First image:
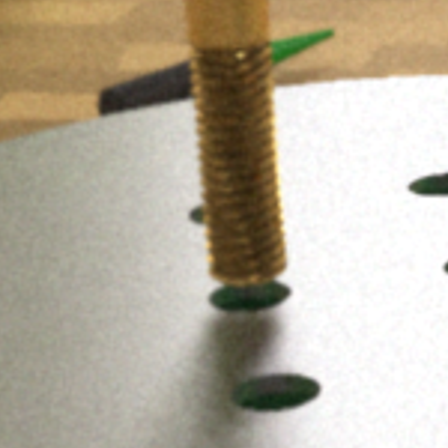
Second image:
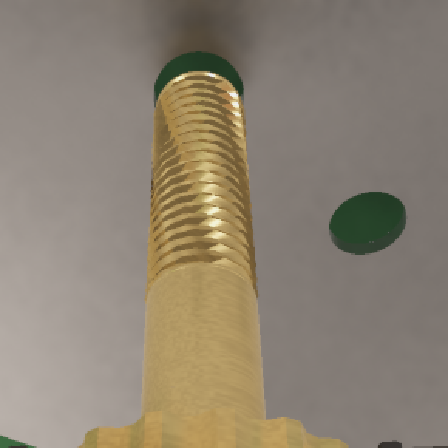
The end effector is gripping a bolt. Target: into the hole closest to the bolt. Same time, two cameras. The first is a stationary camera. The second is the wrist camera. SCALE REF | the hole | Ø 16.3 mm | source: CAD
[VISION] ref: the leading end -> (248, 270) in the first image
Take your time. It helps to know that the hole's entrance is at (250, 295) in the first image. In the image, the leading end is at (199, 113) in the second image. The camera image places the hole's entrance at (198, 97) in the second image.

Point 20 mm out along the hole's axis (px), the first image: (242, 196)
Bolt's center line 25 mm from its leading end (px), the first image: (238, 146)
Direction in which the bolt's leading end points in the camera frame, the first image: [0.06, 0.98, 0.20]
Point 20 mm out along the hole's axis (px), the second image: (199, 165)
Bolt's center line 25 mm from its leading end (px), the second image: (200, 204)
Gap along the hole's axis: 0.50 cm
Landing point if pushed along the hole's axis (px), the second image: (199, 97)
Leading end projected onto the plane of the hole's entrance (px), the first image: (250, 295)
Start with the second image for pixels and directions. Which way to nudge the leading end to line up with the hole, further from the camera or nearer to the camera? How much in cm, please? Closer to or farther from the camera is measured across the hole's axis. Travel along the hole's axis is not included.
0.00 cm
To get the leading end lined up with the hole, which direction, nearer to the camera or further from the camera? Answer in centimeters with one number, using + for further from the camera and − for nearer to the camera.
0.00
